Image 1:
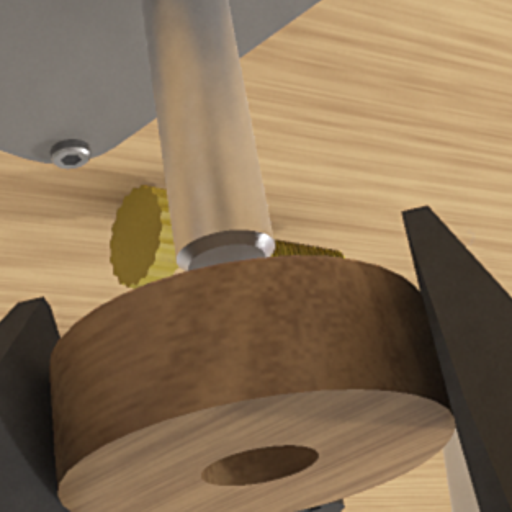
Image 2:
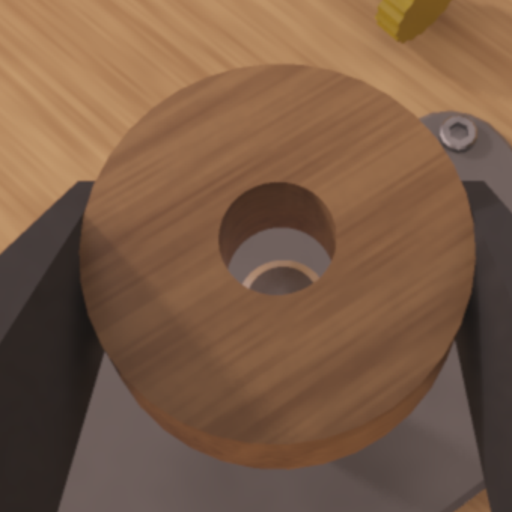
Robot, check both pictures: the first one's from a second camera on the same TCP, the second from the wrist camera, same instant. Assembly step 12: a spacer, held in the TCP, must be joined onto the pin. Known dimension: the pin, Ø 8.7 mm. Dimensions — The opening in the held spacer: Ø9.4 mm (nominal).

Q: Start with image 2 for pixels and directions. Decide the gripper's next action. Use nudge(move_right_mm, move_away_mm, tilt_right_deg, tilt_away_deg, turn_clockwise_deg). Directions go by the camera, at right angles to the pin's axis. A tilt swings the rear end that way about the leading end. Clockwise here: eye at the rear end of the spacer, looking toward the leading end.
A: nudge(0.0, 0.2, 0, 0, 0)
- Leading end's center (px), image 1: (239, 341)
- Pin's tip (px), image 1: (227, 263)
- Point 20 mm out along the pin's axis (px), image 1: (265, 495)
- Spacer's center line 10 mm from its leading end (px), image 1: (259, 460)
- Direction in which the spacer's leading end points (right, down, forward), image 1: [-0.17, -0.81, 0.56]
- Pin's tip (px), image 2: (282, 302)
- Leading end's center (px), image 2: (280, 279)
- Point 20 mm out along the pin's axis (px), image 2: (277, 224)
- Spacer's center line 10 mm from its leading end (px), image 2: (277, 238)
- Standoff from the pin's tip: 7.3 mm
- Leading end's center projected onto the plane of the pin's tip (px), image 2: (282, 304)
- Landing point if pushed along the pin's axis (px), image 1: (226, 262)
